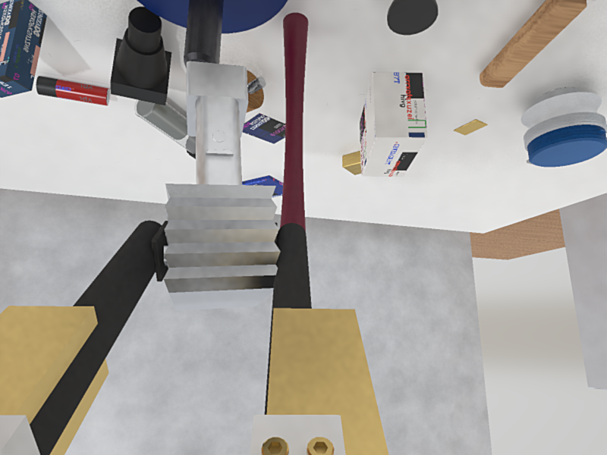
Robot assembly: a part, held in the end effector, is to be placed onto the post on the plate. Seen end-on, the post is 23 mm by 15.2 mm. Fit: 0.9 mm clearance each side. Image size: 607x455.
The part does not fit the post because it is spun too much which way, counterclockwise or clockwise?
clockwise

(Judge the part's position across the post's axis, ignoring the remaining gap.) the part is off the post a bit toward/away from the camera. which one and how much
toward, 9.5 mm

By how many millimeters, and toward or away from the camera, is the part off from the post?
9.5 mm toward the camera.

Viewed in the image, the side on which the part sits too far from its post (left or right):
Right

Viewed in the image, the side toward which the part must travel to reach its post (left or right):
Left

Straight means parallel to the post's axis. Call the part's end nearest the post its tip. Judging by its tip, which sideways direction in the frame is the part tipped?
Left

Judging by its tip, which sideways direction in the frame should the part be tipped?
Right

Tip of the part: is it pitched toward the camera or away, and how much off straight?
Away, 3°

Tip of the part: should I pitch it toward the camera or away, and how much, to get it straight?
Toward, 3°

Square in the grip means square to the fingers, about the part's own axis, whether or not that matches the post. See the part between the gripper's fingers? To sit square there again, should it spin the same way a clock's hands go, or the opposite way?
It should spin the opposite way to a clock's hands, by 12°.

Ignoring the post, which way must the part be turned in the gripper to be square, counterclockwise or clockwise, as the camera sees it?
It must be turned counterclockwise in the gripper.
